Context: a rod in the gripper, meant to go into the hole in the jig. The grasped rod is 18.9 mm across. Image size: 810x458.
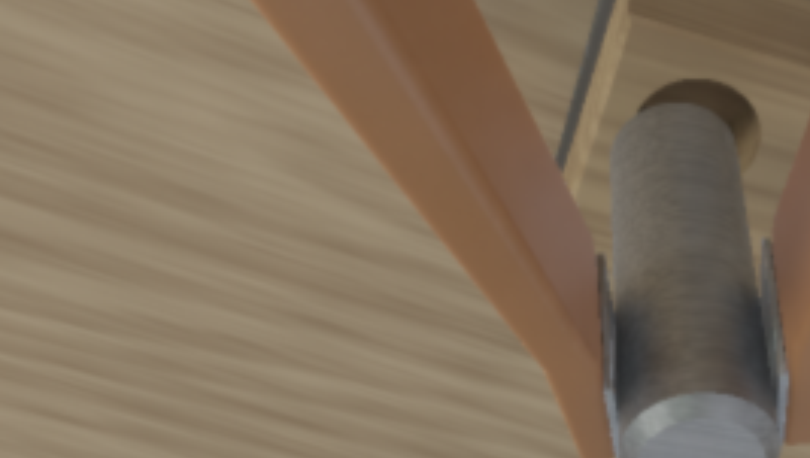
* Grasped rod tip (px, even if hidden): (672, 152)
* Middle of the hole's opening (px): (696, 137)
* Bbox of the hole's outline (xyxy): [631, 78, 761, 191]
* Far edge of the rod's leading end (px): (672, 194)
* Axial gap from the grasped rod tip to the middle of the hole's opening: 0.71 cm
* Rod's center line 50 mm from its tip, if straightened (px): (664, 385)
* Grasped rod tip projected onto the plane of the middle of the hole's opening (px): (673, 125)
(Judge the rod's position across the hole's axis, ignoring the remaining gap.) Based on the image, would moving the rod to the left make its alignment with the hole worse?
Yes
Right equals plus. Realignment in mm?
3.4 mm
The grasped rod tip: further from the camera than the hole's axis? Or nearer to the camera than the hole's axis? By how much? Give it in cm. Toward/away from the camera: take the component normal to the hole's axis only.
Nearer, 0.20 cm
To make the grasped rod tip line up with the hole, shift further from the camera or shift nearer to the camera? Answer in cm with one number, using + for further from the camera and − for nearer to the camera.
0.20
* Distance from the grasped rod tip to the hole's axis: 0.40 cm
